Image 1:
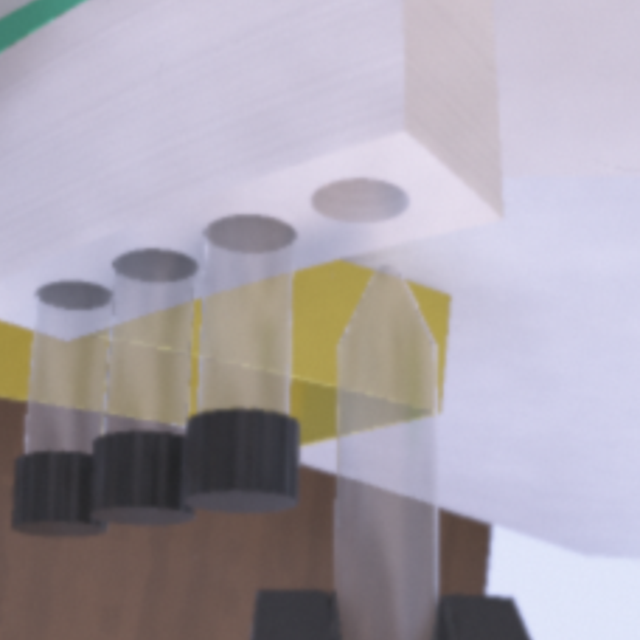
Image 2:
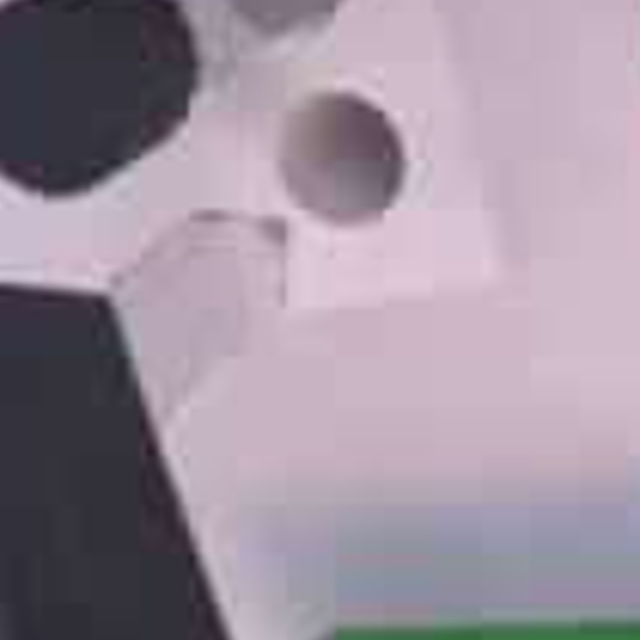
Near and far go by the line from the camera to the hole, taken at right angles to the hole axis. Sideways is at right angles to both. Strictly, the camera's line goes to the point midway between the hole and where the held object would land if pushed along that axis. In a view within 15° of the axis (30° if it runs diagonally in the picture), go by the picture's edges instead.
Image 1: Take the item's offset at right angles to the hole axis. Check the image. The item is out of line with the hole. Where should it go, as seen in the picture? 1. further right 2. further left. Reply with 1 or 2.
2
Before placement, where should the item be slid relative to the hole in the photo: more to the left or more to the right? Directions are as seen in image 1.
It should be slid more to the left.
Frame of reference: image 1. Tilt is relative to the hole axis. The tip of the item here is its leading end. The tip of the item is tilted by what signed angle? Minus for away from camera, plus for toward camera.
-3°
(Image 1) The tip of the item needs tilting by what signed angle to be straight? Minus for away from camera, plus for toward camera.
+3°
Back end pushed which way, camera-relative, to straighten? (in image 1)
Away from the camera.
